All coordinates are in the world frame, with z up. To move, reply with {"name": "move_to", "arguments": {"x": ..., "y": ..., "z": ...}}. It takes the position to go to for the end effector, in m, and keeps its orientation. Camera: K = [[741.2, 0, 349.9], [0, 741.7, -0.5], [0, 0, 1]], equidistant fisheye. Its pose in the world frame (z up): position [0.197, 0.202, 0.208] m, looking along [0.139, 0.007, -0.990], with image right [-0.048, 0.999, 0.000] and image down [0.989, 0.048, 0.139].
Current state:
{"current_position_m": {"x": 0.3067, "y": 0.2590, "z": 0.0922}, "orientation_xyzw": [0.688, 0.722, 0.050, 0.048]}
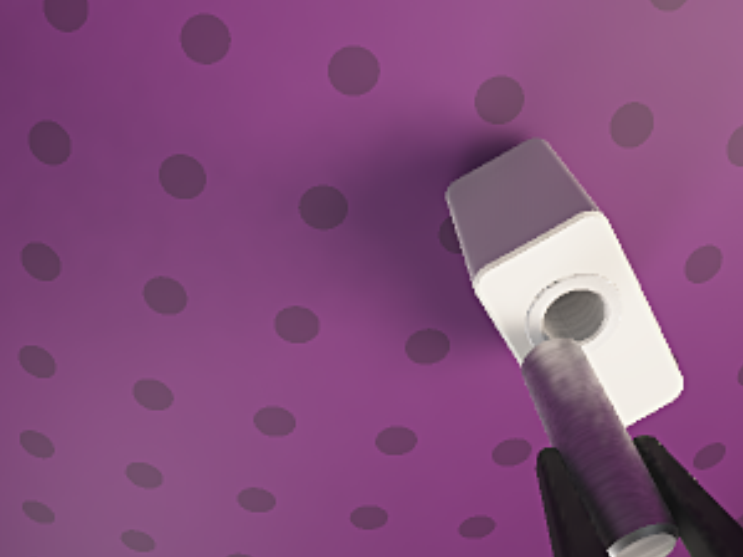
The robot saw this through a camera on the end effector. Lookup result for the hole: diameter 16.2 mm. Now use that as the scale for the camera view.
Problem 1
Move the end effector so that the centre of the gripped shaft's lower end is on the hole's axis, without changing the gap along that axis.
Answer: {"name": "move_to", "arguments": {"x": 0.2987, "y": 0.2654, "z": 0.0922}}
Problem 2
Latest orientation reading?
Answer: [0.688, 0.722, 0.050, 0.048]
